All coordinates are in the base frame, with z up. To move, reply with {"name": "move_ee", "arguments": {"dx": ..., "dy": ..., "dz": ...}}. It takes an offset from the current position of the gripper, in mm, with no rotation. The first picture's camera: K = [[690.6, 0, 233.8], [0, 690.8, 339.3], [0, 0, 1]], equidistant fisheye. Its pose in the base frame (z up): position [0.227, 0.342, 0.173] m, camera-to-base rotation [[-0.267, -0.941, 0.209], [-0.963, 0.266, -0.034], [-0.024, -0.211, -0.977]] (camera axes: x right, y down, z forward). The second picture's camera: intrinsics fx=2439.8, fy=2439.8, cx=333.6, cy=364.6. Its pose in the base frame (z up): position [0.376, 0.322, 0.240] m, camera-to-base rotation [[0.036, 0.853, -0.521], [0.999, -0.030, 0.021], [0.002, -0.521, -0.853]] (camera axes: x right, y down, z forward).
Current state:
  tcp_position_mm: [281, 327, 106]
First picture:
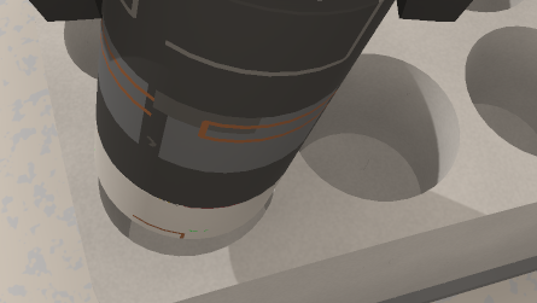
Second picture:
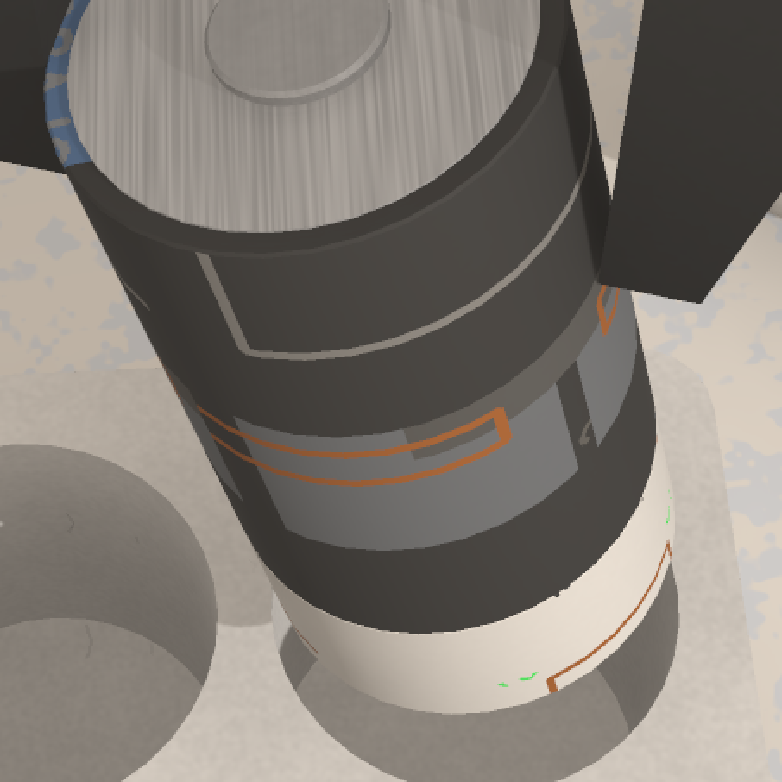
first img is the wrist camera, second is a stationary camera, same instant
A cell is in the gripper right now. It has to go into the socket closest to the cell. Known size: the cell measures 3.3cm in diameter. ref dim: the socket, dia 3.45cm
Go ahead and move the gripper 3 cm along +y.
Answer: {"name": "move_ee", "arguments": {"dx": 0, "dy": 30, "dz": 0}}
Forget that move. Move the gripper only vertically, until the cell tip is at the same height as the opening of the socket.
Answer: {"name": "move_ee", "arguments": {"dx": 0, "dy": 0, "dz": -10}}
